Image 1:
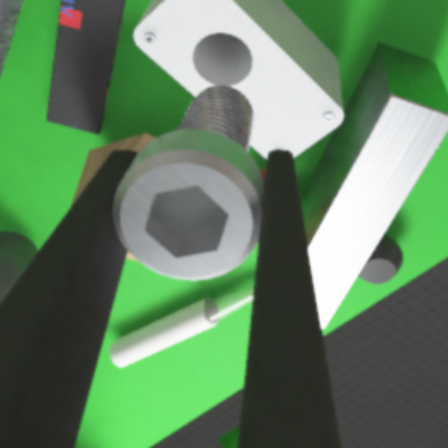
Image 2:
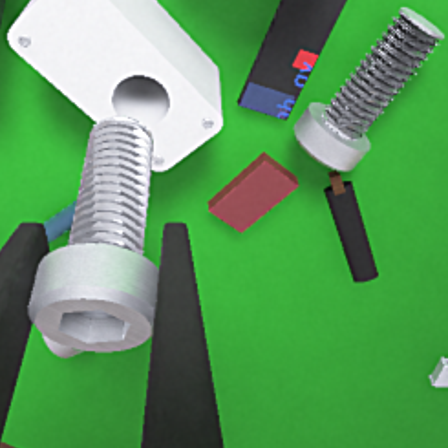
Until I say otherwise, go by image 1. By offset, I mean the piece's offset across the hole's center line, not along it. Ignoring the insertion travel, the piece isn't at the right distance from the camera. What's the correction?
Bring it closer to the camera.

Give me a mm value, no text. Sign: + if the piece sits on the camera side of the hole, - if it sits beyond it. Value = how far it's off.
-2

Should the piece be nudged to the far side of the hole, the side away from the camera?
No

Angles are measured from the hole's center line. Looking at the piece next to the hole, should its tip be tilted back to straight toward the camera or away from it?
Its tip should be tilted back toward the camera.

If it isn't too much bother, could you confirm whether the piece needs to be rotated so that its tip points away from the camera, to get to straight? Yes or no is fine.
No

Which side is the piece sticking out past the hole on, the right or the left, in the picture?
right

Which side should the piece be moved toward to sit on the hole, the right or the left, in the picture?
left

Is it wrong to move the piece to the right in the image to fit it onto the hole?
Yes
